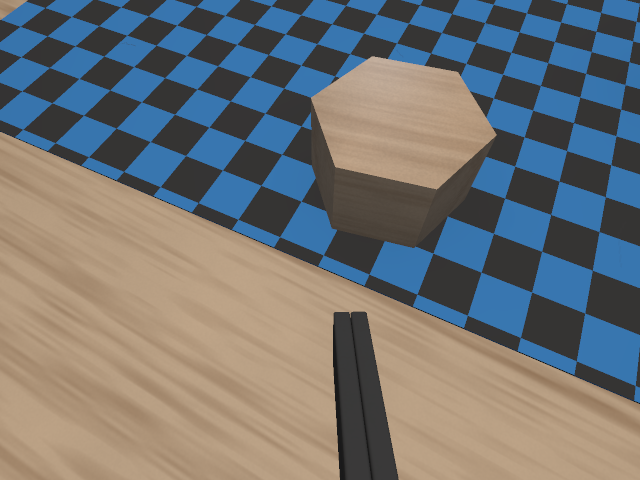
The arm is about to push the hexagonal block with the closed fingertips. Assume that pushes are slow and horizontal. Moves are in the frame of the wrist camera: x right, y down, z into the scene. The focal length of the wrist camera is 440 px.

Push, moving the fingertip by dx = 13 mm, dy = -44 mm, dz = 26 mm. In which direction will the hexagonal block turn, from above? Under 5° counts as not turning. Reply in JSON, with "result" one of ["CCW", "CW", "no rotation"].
{"result": "no rotation"}

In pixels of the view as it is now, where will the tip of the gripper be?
[381, 195]

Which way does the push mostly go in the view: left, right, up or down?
up

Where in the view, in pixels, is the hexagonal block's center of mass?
[393, 152]
